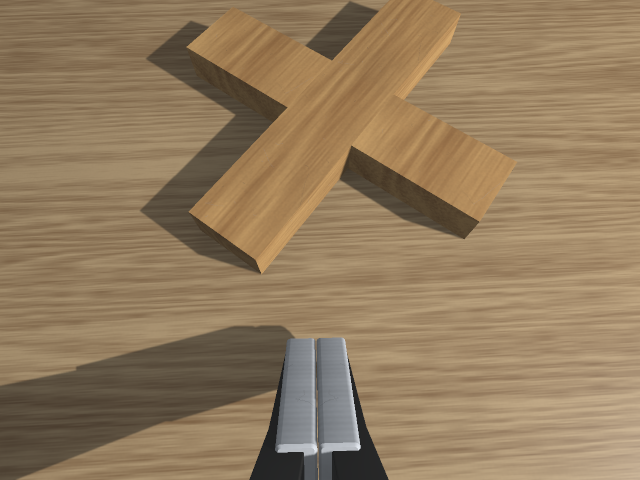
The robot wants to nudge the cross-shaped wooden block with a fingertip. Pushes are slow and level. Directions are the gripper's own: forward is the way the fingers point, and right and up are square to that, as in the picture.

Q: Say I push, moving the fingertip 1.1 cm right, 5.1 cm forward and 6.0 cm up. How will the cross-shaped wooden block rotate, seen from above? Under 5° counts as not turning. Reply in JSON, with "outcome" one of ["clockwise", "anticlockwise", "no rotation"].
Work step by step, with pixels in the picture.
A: The push goes from (316, 358) to (344, 119).
In the picture, it goes mostly up.
The center of mass is at (340, 114).
The push's line passes through the center of mass.
Pushing up, through the center of mass, slides it with almost no turn.
Answer: {"outcome": "no rotation"}
